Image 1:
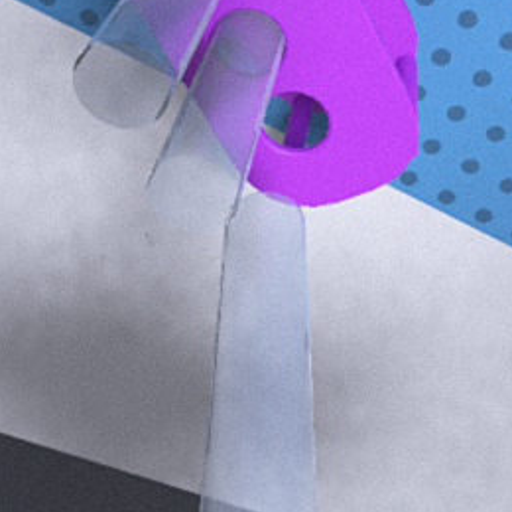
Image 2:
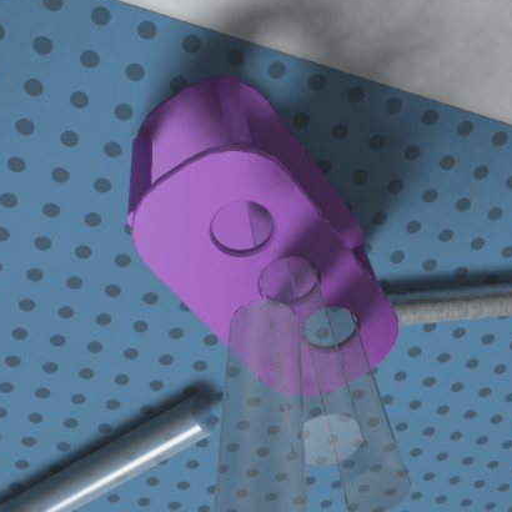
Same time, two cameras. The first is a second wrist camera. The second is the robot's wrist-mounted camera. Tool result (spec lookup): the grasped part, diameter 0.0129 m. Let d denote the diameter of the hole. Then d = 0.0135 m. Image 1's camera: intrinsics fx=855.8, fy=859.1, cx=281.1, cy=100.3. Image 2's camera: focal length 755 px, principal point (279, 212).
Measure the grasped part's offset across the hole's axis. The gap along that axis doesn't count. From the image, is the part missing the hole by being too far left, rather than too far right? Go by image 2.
No

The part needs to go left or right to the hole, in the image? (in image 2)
Left

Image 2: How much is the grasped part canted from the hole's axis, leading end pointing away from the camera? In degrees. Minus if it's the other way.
+1

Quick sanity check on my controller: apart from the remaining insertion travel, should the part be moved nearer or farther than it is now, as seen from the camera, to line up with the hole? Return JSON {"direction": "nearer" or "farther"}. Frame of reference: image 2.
{"direction": "nearer"}

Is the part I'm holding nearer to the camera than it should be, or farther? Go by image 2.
It's farther than it should be.
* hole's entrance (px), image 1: (293, 124)
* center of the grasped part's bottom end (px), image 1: (265, 220)
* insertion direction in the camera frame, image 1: [0.13, -0.50, 0.86]
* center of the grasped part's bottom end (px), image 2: (264, 324)
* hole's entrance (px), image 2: (243, 229)
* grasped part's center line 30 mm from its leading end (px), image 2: (261, 454)
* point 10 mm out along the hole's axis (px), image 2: (247, 255)
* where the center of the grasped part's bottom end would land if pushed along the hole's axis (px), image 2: (248, 231)
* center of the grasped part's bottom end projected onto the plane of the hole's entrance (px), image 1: (288, 120)
